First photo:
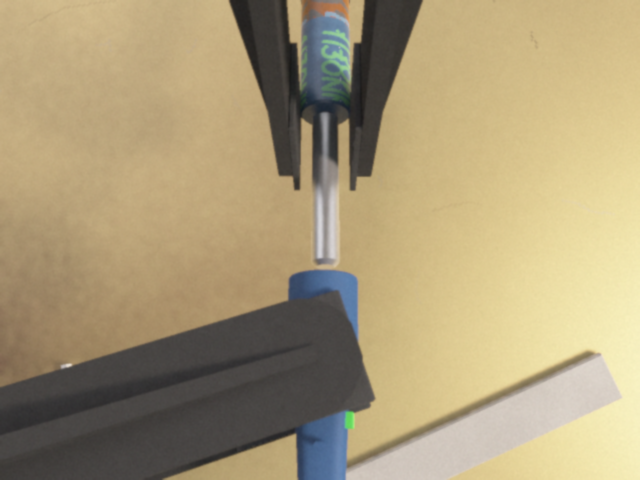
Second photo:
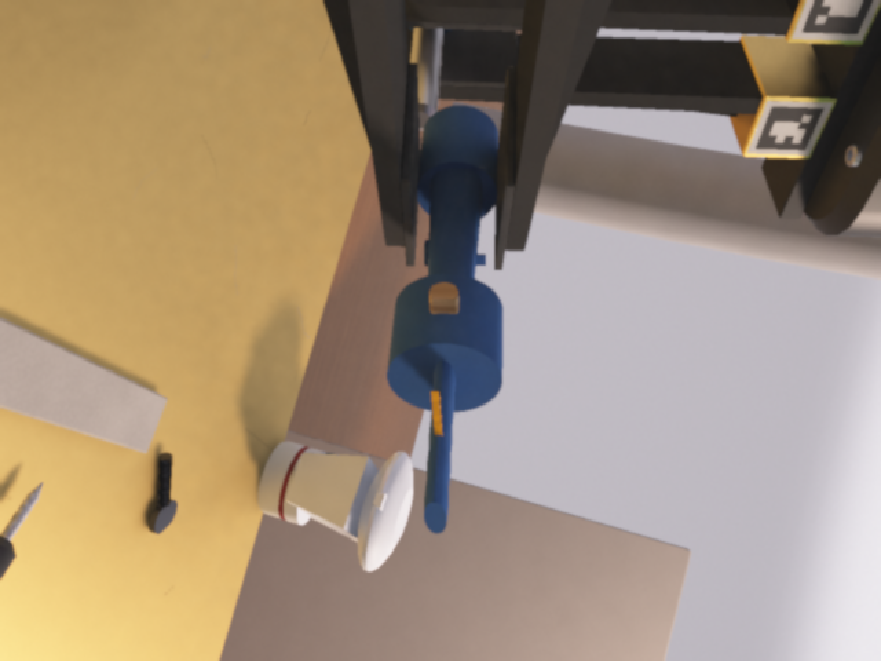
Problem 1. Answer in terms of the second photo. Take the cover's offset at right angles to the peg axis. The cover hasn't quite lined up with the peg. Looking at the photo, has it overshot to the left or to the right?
It has overshot to the right.

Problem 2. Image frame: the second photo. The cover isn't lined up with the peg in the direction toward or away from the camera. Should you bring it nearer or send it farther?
Farther

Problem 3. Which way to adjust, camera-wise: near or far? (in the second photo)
Far.
